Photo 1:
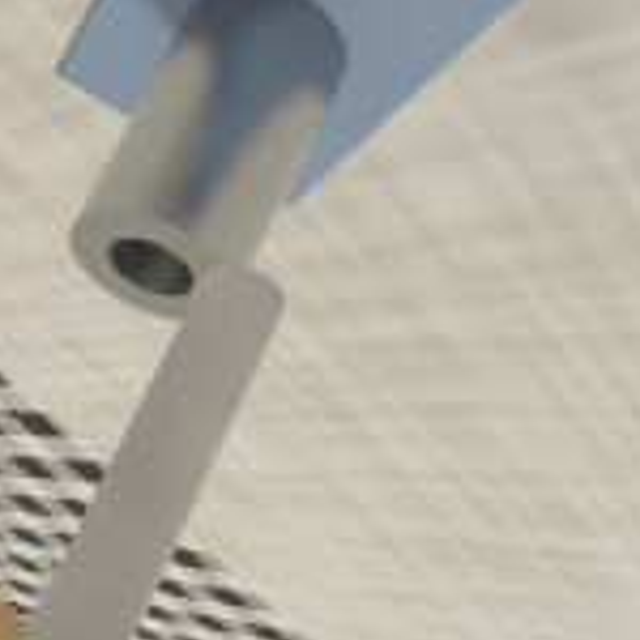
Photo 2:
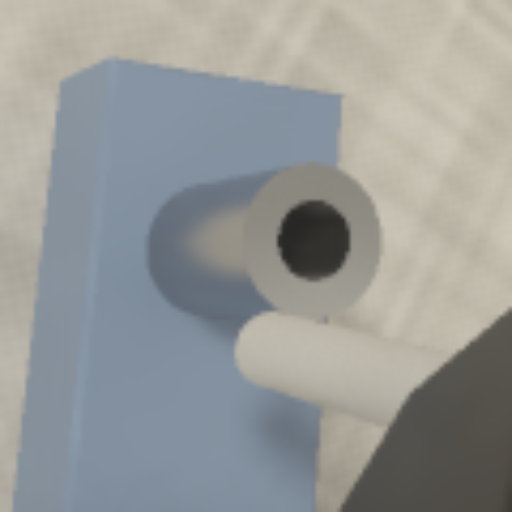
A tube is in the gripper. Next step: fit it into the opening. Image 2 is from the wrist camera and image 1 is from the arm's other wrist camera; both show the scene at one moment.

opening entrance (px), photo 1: (150, 267)
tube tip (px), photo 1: (244, 294)
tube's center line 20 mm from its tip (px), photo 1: (152, 484)
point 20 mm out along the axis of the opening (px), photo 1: (59, 444)
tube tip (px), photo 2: (269, 348)
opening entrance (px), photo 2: (314, 240)
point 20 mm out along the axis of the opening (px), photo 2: (411, 232)
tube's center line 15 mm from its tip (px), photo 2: (342, 369)
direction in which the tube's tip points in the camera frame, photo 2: [-0.60, 0.04, 0.80]
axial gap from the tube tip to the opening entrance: 4 mm
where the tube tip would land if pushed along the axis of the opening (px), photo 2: (251, 347)
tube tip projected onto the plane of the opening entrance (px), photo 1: (263, 253)
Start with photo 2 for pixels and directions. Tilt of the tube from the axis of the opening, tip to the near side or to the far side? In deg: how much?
1° to the near side
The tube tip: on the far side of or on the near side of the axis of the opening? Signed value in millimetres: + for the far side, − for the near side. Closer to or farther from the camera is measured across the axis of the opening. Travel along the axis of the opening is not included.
-7
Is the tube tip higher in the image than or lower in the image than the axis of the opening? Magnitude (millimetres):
11 mm lower
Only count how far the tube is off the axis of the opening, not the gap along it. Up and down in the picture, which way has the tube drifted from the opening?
Down
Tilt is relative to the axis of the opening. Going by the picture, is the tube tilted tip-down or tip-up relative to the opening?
tip-up
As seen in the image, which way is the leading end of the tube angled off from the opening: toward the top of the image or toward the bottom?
top
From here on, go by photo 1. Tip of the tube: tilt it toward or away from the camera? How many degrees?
Toward, 6°
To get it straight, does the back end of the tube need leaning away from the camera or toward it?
Away from the camera
